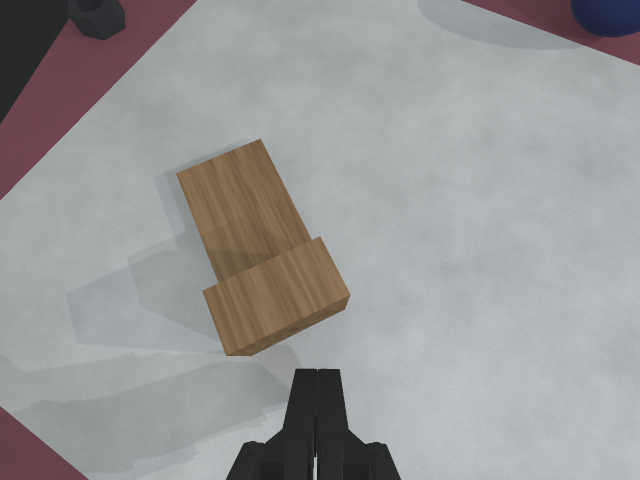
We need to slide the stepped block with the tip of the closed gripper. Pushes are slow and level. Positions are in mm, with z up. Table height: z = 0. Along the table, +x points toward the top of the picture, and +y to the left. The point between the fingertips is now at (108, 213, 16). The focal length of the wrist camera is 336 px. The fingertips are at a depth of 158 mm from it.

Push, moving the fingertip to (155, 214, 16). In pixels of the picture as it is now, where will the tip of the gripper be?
(316, 289)

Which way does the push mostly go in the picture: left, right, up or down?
up

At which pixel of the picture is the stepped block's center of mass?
(267, 265)

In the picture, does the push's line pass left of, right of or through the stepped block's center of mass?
Right of it

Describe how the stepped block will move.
It slides, and turns counterclockwise by about 15° (seen from above).

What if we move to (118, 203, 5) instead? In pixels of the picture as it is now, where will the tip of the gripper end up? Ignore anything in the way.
(337, 364)

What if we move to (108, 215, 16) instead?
(313, 387)

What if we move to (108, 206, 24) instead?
(334, 390)

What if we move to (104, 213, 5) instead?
(318, 394)
